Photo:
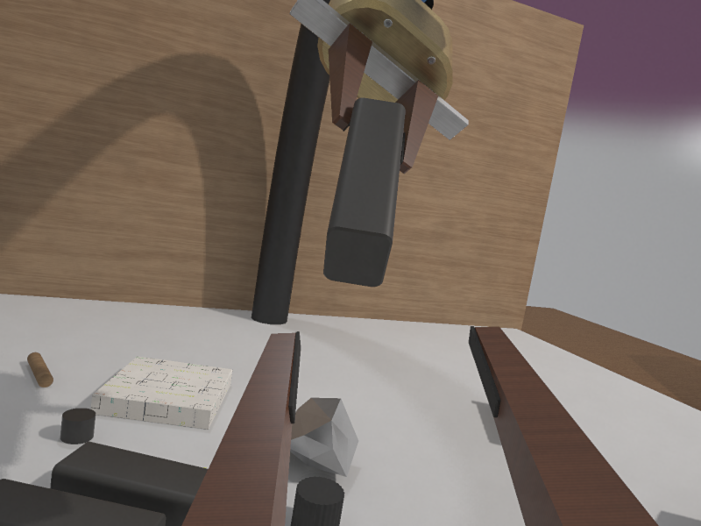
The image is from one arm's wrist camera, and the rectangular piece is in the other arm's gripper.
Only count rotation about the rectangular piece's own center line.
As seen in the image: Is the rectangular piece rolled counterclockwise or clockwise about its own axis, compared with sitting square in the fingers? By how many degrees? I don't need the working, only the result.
32° counterclockwise

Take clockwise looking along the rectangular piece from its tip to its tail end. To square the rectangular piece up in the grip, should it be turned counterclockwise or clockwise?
clockwise
